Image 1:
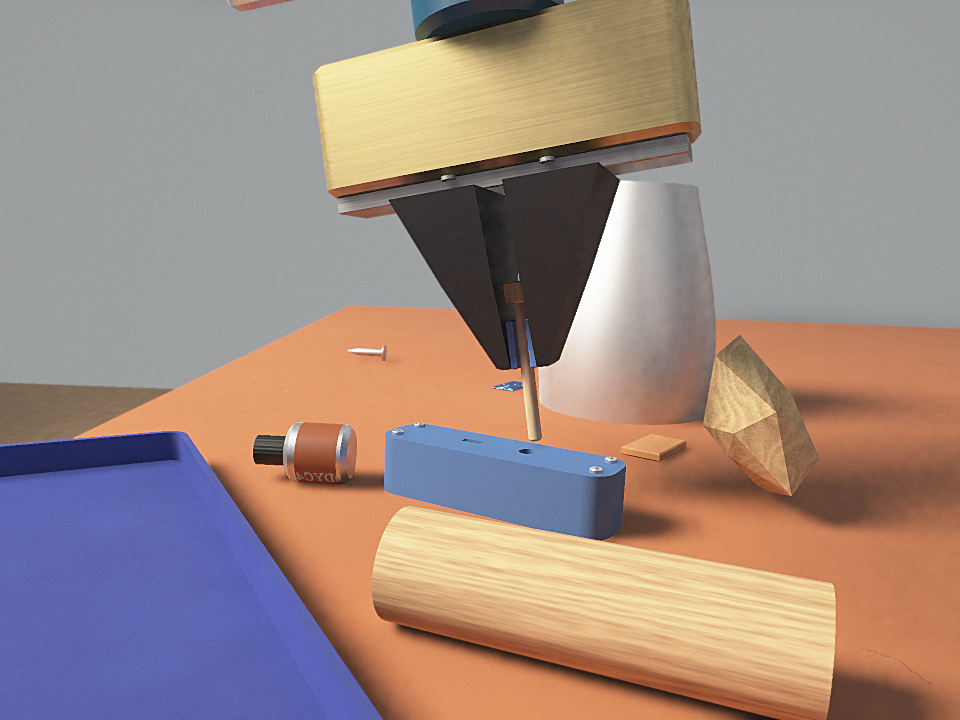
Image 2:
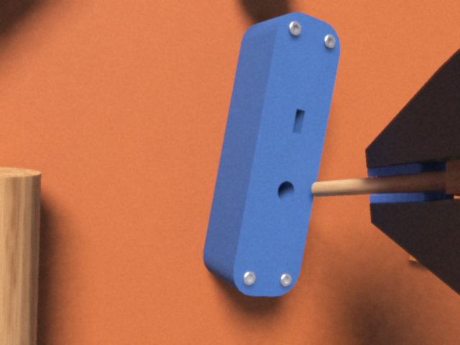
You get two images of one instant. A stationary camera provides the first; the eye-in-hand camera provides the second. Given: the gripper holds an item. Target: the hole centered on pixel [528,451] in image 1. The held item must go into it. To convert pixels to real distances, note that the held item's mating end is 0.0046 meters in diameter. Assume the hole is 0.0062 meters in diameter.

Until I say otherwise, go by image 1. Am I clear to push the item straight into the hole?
Not yet. Swing the item's back end 9.3° right and 4.1° closer to the camera, pivoting on its tip. Shift the item 2.4 mm left and 10.0 mm closer to the camera. Then guide it straight in.
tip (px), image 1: x=535, y=440
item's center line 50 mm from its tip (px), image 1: x=519, y=295
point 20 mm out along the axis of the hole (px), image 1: x=531, y=392
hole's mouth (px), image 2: x=286, y=191
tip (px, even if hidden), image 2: x=315, y=189
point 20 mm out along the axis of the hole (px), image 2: x=330, y=201
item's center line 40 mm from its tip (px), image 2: x=426, y=181
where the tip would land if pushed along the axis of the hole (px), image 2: x=313, y=188
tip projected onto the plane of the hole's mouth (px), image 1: x=535, y=444
